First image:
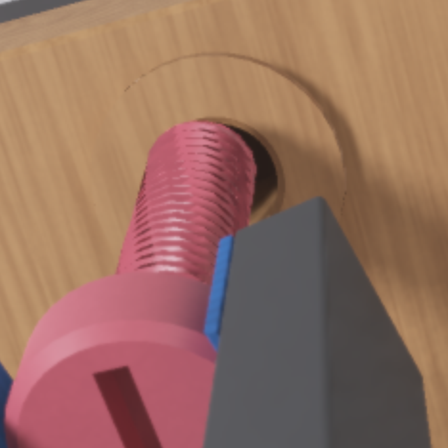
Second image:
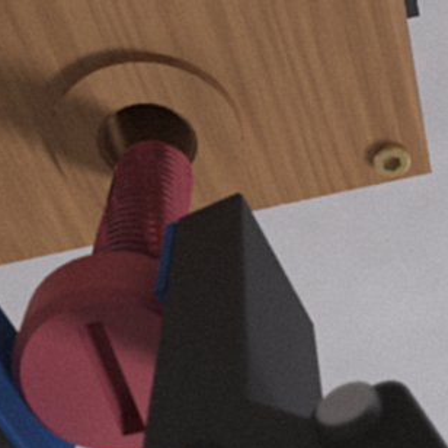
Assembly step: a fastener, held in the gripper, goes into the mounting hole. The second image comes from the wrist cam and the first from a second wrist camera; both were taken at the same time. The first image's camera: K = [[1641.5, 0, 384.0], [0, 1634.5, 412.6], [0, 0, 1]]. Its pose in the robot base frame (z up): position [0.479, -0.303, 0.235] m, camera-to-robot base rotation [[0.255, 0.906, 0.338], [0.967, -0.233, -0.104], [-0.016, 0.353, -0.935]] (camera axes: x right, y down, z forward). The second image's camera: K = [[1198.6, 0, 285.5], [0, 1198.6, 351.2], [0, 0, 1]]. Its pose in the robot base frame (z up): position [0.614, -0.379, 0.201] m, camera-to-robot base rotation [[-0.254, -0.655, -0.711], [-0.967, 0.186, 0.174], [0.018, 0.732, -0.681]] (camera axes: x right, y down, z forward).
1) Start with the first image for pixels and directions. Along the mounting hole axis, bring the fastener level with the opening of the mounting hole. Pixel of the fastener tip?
(206, 160)

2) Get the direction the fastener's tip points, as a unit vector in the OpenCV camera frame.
[0.00, -0.56, 0.83]

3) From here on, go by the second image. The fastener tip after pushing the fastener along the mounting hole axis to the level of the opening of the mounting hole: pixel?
(156, 157)

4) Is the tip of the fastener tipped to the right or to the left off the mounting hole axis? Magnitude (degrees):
3 deg right

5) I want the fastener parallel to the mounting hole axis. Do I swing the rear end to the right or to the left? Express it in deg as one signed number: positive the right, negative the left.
3

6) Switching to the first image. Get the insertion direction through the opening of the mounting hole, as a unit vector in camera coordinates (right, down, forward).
[0.02, -0.35, 0.94]

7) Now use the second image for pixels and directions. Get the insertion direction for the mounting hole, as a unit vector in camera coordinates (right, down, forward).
[-0.02, -0.73, 0.68]

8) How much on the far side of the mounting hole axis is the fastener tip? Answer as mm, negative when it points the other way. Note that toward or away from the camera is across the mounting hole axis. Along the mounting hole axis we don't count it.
2.4

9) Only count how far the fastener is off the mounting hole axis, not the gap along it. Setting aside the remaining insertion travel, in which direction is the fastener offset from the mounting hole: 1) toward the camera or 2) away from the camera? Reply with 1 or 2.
2

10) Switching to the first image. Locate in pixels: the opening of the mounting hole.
(217, 184)

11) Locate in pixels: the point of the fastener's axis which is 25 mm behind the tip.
(178, 282)

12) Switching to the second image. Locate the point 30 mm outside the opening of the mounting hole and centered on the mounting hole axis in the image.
(133, 283)

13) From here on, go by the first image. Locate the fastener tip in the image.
(202, 168)

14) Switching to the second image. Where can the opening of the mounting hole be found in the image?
(147, 143)

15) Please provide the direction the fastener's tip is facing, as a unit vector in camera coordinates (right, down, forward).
[0.00, -0.56, 0.83]

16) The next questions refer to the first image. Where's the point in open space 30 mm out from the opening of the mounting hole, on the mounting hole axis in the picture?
(182, 254)

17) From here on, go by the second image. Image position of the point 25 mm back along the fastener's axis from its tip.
(137, 258)

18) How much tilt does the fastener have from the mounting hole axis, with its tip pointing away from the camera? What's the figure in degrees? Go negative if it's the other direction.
13

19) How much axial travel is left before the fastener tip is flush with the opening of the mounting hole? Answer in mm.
4.2 mm

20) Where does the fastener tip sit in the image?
(154, 175)

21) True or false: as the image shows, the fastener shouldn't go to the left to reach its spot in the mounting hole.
False

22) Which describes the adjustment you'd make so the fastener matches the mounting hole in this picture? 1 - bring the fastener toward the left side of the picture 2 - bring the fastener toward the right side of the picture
1

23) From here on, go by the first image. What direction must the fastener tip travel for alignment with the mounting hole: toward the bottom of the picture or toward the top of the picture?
Down

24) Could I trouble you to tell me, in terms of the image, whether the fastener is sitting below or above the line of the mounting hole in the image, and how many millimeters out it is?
Above, 2.6 mm

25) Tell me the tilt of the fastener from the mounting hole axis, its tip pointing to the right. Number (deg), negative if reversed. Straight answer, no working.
-1

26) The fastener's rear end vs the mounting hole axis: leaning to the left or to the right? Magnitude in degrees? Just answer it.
1 deg right
